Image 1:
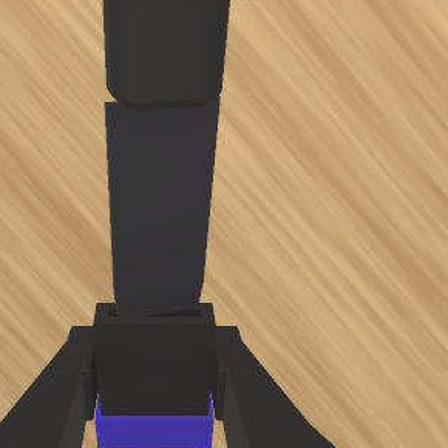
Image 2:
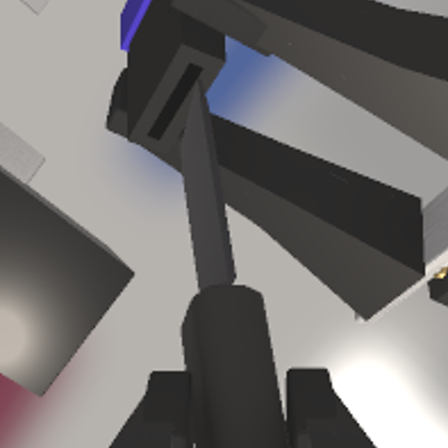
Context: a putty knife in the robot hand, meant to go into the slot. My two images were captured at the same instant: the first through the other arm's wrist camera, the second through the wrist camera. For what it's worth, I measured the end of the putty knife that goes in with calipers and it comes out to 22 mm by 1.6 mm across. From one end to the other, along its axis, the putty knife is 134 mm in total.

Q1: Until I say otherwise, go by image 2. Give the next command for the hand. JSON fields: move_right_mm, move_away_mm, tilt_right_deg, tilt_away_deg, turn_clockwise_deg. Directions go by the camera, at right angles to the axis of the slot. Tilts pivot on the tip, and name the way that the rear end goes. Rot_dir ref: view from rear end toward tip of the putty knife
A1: {"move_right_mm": -3.7, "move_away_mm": -0.7, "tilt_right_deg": -5, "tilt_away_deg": -2, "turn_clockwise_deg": 15}
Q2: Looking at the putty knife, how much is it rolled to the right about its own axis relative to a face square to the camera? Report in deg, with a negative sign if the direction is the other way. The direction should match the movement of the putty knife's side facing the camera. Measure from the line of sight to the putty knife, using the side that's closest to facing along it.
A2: 17
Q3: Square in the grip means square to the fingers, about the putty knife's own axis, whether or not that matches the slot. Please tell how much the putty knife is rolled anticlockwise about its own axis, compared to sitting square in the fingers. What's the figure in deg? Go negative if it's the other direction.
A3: -15
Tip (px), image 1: (158, 313)
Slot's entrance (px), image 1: (154, 313)
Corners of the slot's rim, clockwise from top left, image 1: (108, 309), (199, 309), (200, 316), (108, 316)
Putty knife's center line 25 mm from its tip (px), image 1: (160, 222)
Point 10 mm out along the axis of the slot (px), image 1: (154, 278)
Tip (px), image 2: (190, 113)
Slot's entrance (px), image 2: (173, 103)
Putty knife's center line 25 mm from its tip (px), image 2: (204, 204)
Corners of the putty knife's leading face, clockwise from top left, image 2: (197, 78), (201, 78), (184, 145), (180, 145)
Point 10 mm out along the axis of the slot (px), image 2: (174, 137)
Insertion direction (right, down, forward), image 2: [-0.04, -0.92, 0.40]
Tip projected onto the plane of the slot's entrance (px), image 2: (190, 106)
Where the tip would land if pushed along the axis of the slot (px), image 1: (158, 320)
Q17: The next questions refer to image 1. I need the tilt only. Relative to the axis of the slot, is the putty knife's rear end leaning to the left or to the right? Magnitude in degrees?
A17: 1° right
